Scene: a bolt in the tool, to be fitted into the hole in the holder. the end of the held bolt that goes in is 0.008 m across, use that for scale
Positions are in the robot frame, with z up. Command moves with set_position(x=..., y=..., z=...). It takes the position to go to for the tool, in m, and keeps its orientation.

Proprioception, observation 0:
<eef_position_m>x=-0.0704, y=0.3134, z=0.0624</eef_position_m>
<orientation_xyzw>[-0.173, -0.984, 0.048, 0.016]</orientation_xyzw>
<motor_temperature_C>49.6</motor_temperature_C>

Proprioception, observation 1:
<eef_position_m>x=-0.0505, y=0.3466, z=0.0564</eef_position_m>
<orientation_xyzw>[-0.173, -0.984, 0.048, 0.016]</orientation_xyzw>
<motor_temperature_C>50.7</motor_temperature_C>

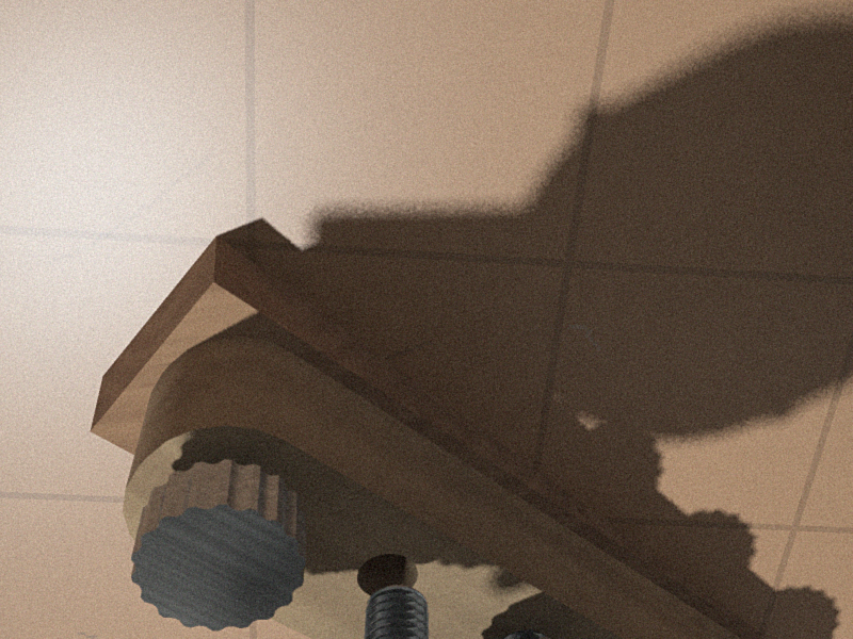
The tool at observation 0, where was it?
x=-0.0704, y=0.3134, z=0.0624
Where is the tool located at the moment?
x=-0.0505, y=0.3466, z=0.0564
